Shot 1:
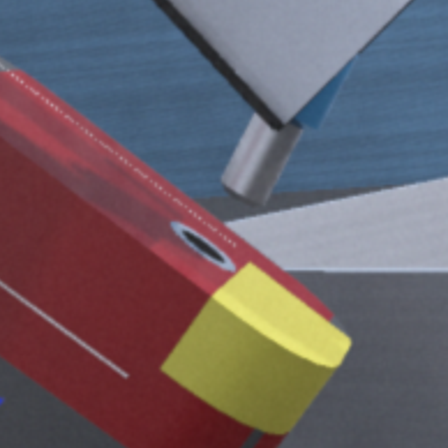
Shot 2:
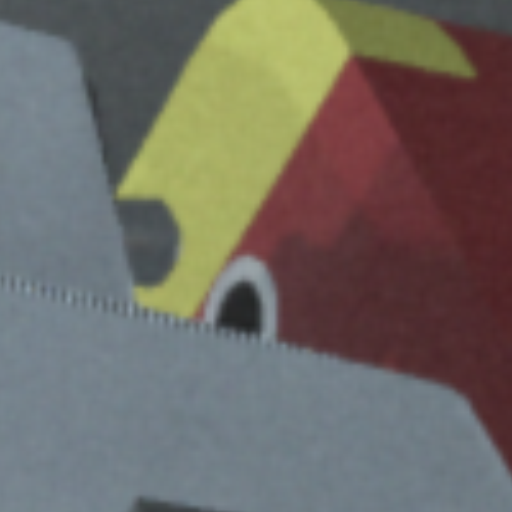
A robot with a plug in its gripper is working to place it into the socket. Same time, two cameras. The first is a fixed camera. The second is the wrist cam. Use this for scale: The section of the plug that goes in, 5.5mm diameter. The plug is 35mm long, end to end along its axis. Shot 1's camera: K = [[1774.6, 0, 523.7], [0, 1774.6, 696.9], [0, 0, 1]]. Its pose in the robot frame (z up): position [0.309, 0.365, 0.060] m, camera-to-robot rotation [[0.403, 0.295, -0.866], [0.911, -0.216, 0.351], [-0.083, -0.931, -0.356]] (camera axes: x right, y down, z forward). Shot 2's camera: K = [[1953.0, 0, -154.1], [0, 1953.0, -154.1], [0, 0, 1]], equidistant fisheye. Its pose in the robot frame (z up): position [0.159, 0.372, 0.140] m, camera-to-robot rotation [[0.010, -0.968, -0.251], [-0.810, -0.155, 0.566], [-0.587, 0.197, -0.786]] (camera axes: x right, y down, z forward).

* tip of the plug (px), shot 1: [239, 198]
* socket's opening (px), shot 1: [203, 246]
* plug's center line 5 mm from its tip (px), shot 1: [259, 158]
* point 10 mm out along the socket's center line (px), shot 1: [252, 176]
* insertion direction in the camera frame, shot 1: [-0.62, 0.74, 0.28]
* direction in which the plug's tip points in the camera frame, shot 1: [-0.50, 0.82, 0.28]
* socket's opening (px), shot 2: [238, 327]
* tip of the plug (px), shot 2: [164, 242]
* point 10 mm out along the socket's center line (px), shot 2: [100, 308]
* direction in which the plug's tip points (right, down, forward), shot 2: [0.91, 0.12, 0.39]
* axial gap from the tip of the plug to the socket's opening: 7.9 mm
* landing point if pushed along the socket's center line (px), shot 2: [274, 259]
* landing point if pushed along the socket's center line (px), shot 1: [199, 255]

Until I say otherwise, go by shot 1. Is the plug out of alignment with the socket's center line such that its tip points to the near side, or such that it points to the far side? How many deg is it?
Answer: near side, 2.4°

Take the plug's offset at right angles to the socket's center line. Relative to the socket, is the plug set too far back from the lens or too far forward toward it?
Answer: Too far forward toward the lens, 5.5 mm.

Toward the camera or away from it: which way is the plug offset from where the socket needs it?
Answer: Toward
